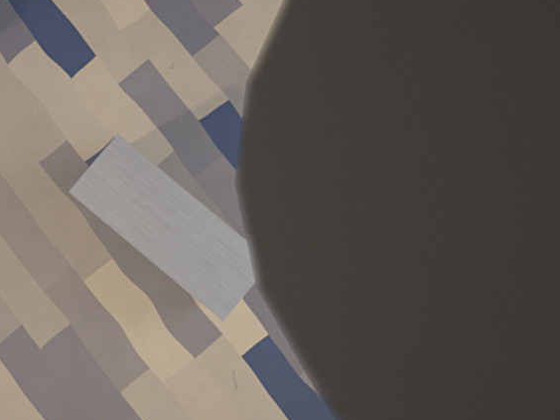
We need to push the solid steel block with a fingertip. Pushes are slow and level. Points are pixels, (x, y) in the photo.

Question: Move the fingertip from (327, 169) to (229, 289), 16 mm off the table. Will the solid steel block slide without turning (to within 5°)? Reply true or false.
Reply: false
